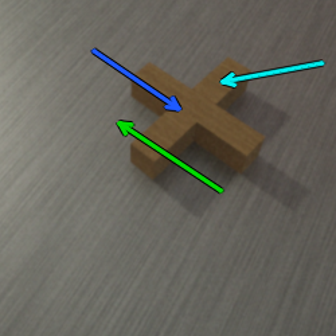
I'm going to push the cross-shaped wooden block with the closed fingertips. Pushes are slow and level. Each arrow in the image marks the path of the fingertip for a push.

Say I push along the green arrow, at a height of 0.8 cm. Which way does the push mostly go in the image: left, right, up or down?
left

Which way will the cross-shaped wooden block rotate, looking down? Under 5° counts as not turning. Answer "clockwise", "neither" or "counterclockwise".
clockwise
